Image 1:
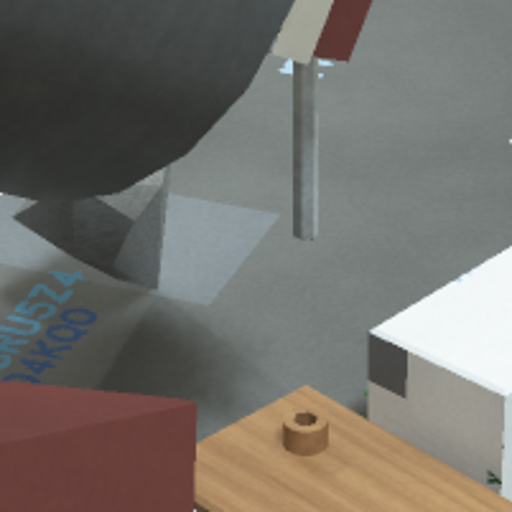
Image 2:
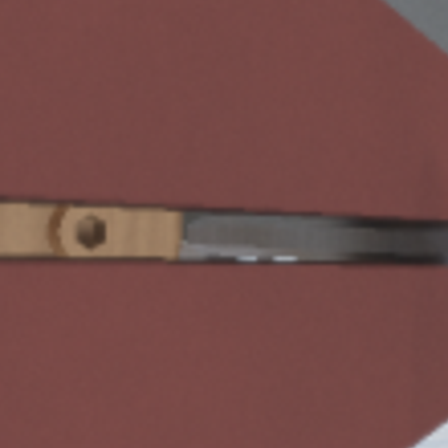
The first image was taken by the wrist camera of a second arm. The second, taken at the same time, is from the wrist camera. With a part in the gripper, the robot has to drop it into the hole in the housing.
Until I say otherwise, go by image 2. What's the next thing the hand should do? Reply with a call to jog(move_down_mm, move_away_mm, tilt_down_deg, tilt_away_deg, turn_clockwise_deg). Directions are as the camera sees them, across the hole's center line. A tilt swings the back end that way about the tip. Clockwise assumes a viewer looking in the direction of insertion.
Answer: jog(0.0, -0.1, 0, 0, 0)
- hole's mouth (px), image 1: (305, 419)
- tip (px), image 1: (305, 235)
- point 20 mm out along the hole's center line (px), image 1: (305, 292)
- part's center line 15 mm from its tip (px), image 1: (305, 132)
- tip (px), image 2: (201, 235)
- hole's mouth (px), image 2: (90, 231)
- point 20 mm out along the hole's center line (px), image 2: (164, 234)
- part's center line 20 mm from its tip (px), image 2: (298, 238)
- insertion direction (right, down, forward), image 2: [-0.48, -0.03, 0.88]
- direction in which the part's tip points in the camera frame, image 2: [-0.48, -0.03, 0.88]
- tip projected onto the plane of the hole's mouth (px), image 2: (91, 231)
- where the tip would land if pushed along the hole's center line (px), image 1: (305, 418)
